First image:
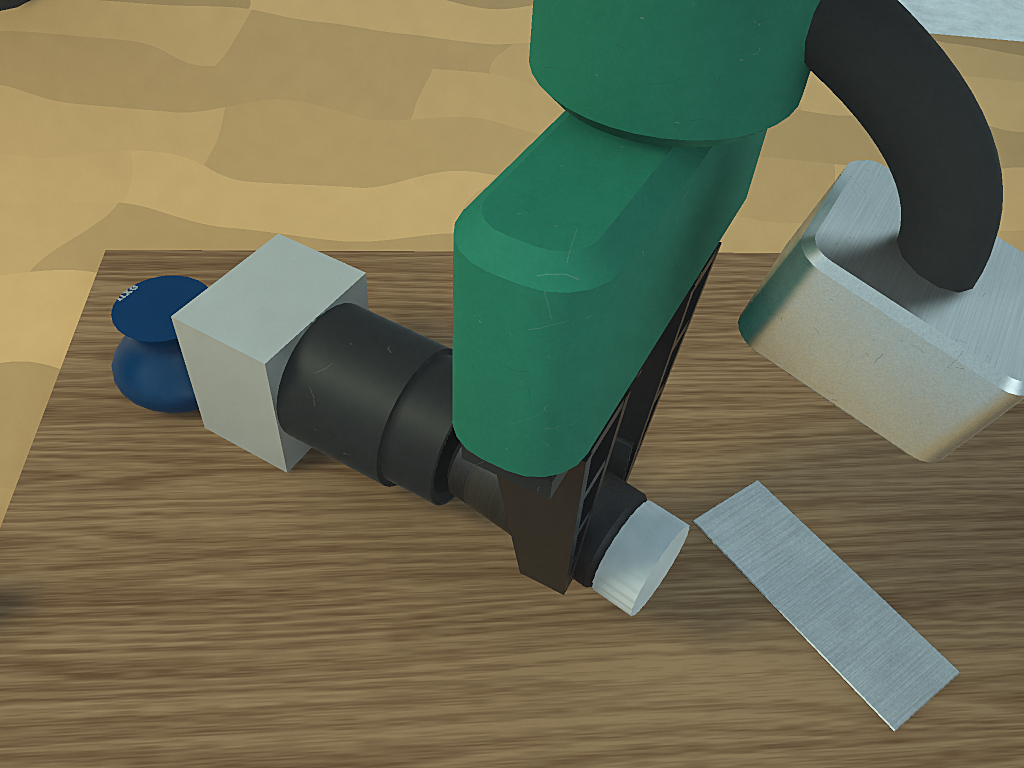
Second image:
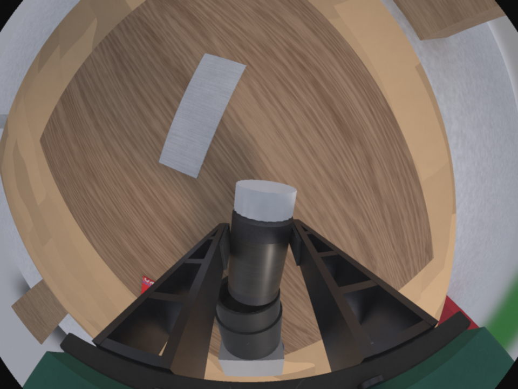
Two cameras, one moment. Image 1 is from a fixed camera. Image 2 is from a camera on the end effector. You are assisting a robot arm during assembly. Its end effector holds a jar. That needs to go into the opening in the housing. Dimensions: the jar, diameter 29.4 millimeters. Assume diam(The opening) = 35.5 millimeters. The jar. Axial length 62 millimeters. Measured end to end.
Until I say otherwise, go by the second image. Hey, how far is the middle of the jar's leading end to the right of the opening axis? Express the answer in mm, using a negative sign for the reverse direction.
3.8
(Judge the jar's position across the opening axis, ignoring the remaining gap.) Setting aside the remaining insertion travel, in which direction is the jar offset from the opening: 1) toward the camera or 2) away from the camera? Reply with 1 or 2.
1
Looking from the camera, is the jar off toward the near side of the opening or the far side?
Near side
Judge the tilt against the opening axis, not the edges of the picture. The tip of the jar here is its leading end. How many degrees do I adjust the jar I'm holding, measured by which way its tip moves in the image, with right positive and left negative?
8.3°
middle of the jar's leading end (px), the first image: [476, 447]
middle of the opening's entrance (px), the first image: [470, 442]
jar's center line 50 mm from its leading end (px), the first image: [621, 544]
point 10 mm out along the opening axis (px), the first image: [499, 456]
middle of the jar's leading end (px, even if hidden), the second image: [252, 290]
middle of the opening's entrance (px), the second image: [246, 290]
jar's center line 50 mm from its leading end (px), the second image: [263, 210]
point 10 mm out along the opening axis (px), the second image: [245, 278]
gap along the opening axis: 4.5 mm
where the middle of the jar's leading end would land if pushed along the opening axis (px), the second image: [253, 295]
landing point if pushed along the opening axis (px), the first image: [463, 441]
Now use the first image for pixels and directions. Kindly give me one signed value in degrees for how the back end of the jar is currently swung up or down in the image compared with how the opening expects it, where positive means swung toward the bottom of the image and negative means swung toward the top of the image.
+6.7°
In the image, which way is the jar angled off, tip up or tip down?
Tip up
